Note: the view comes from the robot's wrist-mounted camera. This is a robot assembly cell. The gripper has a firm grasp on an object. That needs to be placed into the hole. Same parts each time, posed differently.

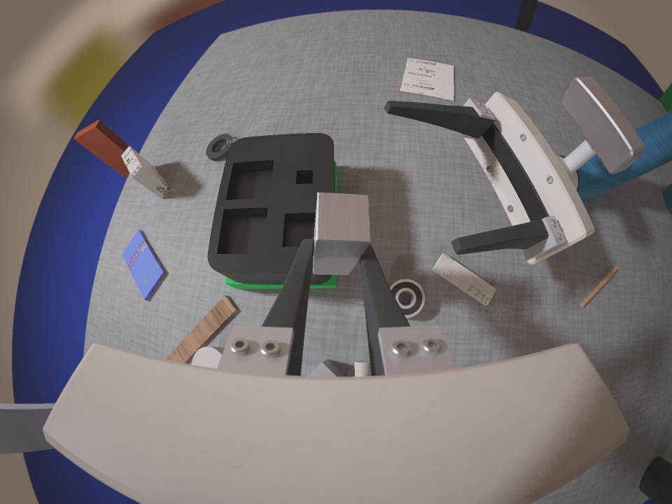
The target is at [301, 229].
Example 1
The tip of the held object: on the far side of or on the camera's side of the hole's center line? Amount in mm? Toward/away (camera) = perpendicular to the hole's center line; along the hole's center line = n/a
Camera's side, 23.7 mm
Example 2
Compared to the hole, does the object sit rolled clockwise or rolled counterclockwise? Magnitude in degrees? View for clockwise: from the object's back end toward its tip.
0 degrees
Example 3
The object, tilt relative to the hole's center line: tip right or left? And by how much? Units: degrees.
Left, 6 degrees
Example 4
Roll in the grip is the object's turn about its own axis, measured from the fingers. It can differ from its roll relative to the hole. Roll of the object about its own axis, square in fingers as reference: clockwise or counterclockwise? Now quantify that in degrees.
0 degrees
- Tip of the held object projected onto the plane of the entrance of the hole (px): [330, 259]

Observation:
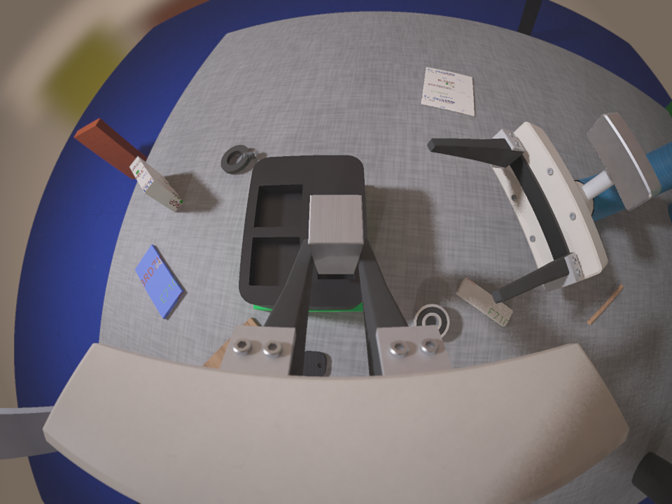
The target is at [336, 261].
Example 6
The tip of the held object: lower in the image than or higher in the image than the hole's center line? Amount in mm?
0.0 mm
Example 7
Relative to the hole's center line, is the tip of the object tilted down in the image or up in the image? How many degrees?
0 degrees
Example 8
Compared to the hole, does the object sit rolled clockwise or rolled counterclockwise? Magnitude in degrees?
0 degrees
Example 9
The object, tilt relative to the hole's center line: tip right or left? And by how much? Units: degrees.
0 degrees
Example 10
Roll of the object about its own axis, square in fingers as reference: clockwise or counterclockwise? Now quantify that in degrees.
0 degrees
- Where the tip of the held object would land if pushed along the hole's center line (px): [335, 261]

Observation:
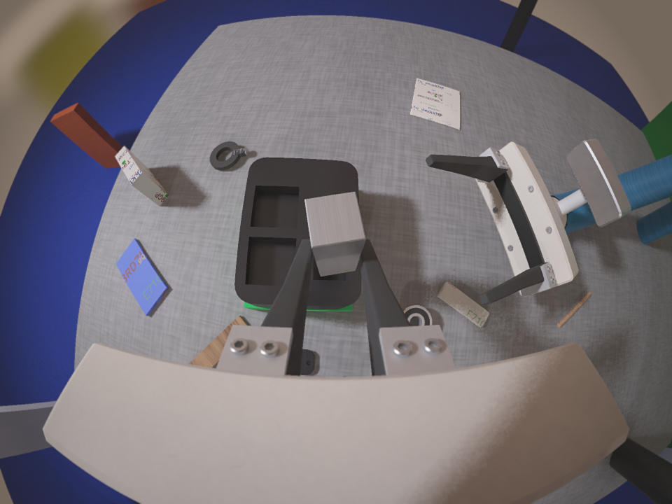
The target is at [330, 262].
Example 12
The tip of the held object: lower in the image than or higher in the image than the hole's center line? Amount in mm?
Lower, 0.7 mm
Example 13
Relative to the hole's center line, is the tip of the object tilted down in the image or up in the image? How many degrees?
0 degrees
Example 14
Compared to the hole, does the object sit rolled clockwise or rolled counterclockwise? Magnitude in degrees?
Counterclockwise, 10 degrees
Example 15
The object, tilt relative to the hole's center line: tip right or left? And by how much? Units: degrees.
Right, 7 degrees
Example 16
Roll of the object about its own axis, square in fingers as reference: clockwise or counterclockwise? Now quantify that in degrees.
Counterclockwise, 10 degrees
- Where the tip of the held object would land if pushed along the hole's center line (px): [331, 263]

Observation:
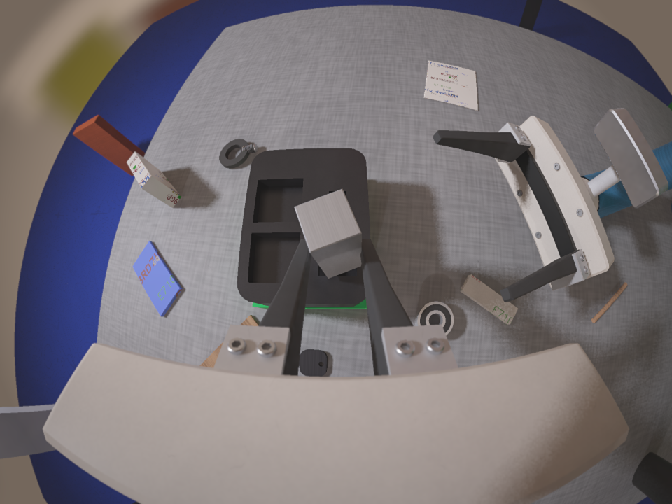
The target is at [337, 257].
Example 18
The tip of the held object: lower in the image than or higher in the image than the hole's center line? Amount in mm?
Lower, 0.6 mm
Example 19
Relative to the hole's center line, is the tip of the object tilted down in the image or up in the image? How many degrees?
0 degrees
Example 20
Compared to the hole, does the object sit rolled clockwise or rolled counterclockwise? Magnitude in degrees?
Counterclockwise, 20 degrees
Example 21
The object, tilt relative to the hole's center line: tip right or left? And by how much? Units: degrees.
Right, 5 degrees
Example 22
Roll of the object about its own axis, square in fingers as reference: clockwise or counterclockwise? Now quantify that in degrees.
Counterclockwise, 20 degrees
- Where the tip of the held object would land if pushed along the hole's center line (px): [338, 258]

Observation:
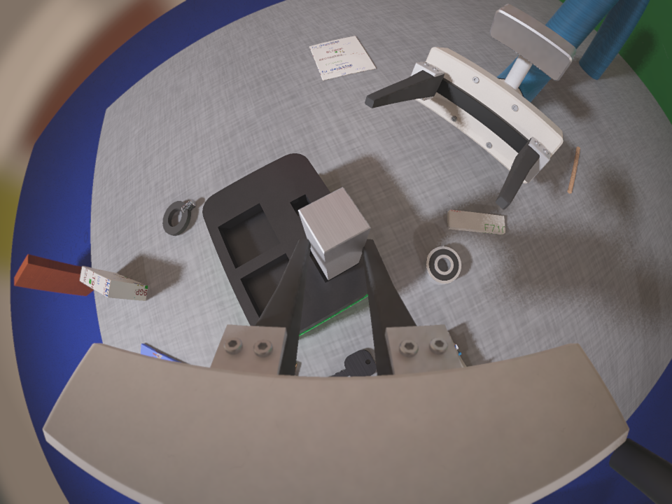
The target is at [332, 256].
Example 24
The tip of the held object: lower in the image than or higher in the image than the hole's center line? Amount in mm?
Lower, 0.4 mm
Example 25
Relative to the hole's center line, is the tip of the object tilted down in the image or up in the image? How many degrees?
0 degrees
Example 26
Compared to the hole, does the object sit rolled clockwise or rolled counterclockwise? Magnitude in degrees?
0 degrees
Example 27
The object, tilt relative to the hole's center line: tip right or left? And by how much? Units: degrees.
0 degrees
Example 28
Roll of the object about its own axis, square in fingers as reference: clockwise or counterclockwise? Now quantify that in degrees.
Counterclockwise, 30 degrees
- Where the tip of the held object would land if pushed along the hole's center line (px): [334, 257]

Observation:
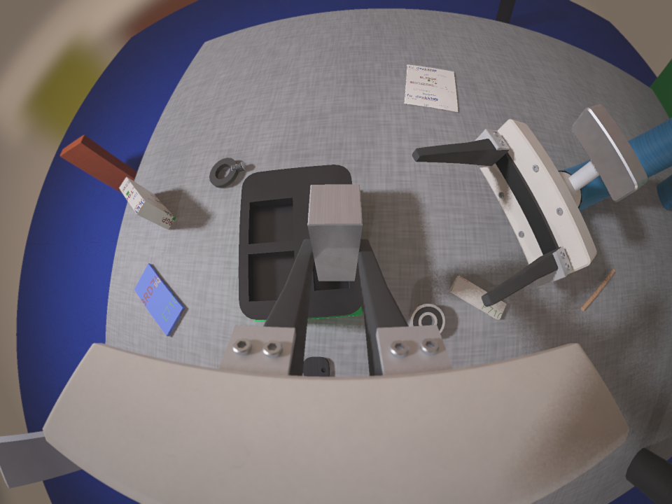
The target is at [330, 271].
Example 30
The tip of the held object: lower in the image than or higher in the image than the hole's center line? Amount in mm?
Higher, 0.8 mm
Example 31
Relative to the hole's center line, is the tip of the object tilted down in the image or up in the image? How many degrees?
Down, 13 degrees
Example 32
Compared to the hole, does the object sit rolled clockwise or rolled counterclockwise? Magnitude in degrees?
Clockwise, 5 degrees
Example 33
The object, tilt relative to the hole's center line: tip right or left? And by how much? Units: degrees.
Right, 1 degree
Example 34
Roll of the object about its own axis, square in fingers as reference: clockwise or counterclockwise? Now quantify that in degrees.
0 degrees
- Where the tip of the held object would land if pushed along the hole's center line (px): [336, 270]

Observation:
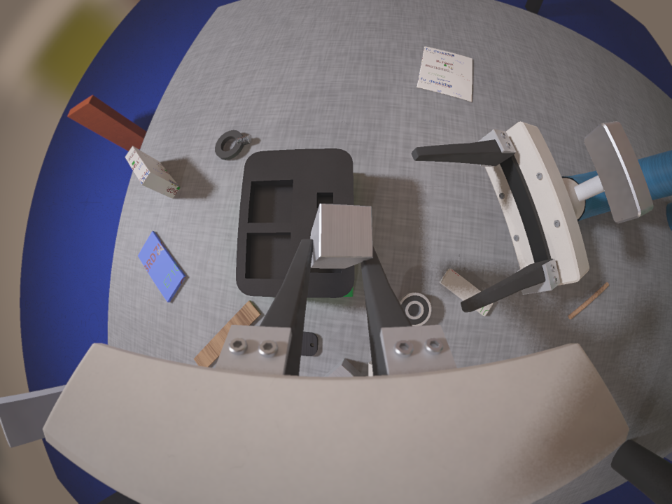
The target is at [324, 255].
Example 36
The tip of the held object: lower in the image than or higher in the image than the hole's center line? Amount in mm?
Higher, 0.3 mm
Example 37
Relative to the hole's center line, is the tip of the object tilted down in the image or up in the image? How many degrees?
0 degrees
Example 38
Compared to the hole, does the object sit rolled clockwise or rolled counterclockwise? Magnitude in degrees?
0 degrees
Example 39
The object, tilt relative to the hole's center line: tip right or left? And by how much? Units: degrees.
Left, 9 degrees
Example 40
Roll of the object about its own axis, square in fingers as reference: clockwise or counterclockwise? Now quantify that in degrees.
0 degrees
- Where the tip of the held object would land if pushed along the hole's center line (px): [328, 255]

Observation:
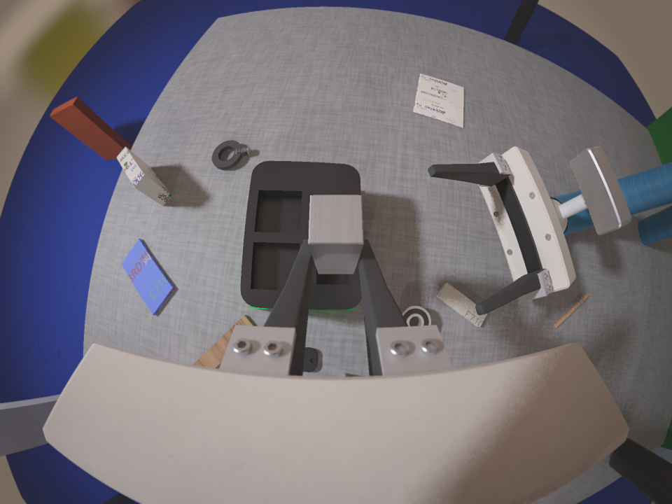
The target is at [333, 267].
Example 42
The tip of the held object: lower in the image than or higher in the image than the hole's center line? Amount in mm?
Higher, 2.5 mm
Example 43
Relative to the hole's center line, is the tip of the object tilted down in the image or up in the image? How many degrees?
Down, 3 degrees
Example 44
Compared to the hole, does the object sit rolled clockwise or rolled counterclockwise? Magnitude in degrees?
0 degrees
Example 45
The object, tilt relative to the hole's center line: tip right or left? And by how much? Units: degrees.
Right, 7 degrees
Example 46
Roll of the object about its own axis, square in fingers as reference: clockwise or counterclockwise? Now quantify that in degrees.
0 degrees
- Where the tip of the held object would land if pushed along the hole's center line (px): [331, 264]
